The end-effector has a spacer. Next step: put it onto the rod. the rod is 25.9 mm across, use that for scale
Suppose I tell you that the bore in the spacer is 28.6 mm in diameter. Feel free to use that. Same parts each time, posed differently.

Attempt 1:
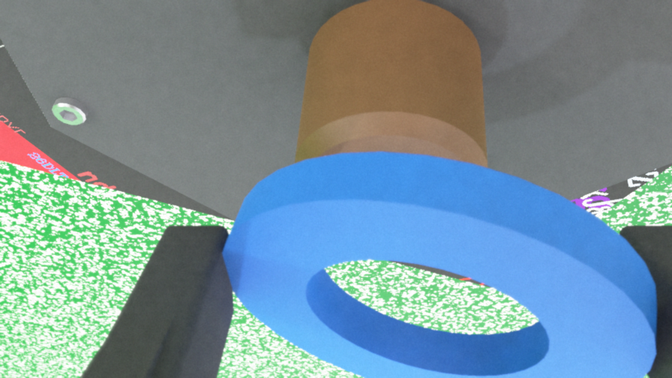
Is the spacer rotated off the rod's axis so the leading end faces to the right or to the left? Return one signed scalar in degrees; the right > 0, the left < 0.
11.4

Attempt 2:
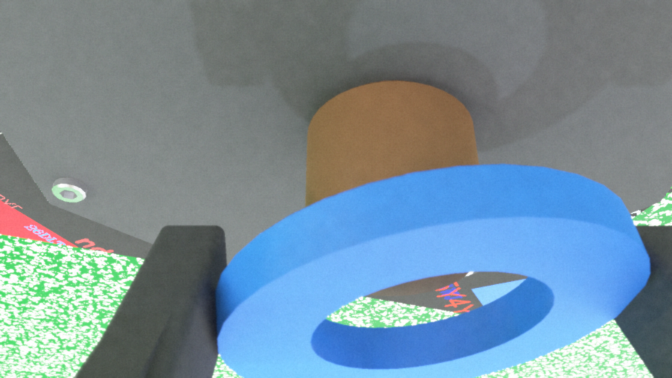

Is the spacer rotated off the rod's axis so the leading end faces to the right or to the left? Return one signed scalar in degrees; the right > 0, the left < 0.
-7.7

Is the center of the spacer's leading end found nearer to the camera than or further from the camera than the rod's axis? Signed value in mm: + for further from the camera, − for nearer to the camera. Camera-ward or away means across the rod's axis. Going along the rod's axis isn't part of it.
-8.9

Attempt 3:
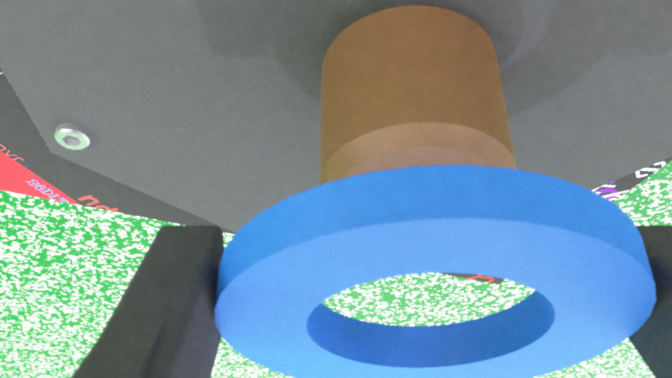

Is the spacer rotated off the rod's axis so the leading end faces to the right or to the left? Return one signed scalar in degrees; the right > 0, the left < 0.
0.0

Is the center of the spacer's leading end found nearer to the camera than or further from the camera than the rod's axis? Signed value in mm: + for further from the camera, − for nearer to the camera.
0.0

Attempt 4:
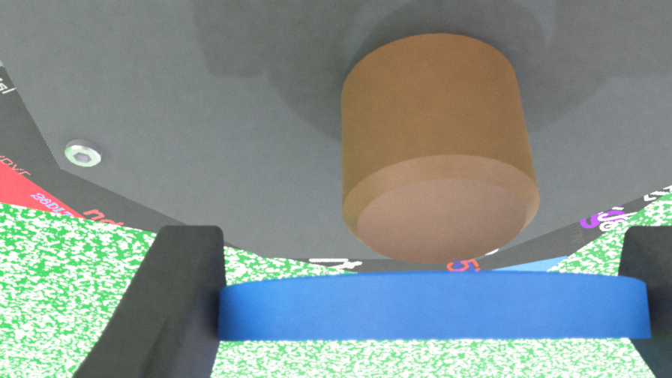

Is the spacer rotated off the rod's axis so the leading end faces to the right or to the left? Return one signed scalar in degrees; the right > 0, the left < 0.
2.8

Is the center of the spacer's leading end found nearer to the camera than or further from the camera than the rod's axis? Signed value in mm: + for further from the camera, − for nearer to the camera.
-1.2

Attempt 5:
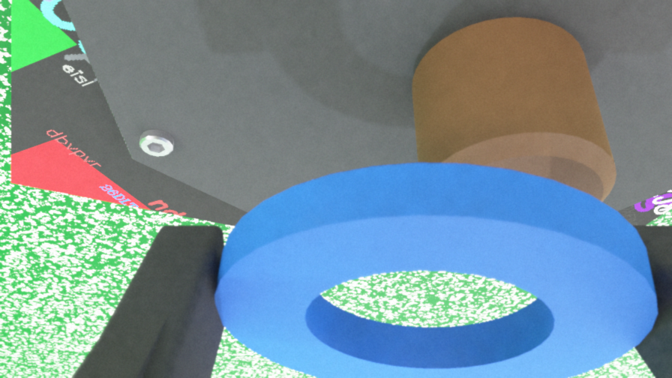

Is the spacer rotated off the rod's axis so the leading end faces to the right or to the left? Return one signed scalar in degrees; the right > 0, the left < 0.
3.8

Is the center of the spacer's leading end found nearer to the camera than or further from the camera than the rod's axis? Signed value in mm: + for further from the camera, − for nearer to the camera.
-5.5

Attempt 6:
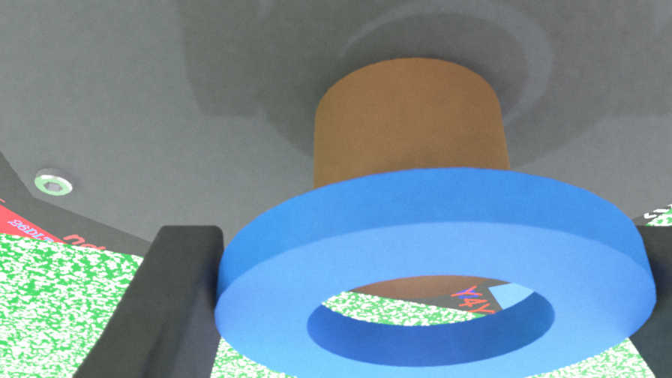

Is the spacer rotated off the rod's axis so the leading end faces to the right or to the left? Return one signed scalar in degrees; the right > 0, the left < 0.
-0.1

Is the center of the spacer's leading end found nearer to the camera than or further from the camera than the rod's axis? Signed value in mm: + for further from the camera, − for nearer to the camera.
0.2

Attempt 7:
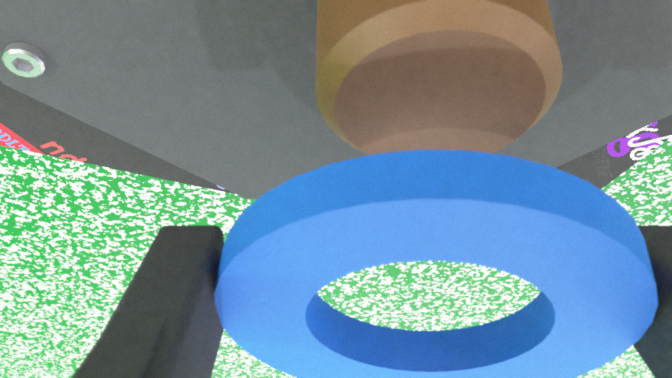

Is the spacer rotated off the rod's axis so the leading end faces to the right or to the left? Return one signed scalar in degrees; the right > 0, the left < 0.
2.5

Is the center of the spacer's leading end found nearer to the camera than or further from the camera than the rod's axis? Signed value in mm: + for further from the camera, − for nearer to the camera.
19.8
